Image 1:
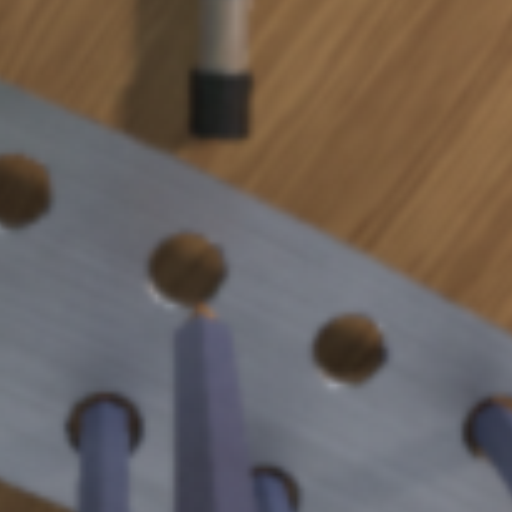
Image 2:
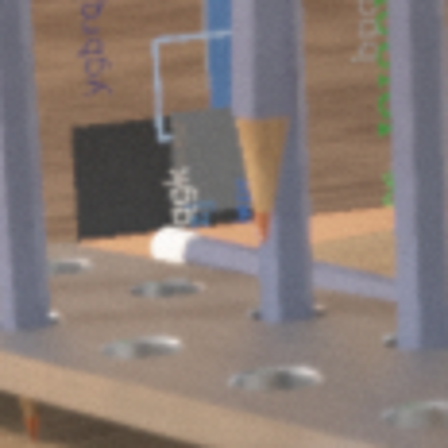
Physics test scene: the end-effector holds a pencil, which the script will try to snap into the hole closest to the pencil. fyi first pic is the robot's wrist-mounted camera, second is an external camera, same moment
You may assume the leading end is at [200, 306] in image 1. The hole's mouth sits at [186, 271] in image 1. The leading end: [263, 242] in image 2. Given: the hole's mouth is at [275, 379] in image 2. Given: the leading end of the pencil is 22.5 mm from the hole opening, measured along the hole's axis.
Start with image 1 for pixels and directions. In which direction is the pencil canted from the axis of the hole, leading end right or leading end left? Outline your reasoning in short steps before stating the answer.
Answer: Leading end at [200, 306]
50 mm back along its center line: [208, 411]
If it were straight, that would be at [225, 415]
The difference has a component of 17.4 px left
At about 7.81 px/mm, that's 17.4 / 7.81 = 2.2 mm
Its rear end leans asin(2.2 / 50) = 3° that way, so its leading end points right
So: right
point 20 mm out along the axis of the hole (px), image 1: [193, 301]
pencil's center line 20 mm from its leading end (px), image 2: [263, 119]
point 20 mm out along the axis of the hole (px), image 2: [270, 258]
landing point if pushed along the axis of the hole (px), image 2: [269, 378]
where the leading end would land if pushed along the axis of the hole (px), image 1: [192, 272]
